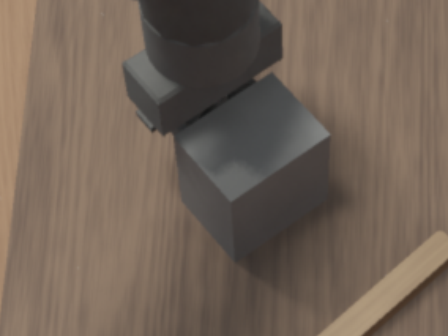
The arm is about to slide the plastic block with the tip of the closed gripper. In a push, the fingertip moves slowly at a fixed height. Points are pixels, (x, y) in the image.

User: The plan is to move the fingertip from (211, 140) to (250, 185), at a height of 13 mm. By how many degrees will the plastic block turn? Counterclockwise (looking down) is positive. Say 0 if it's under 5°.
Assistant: 0
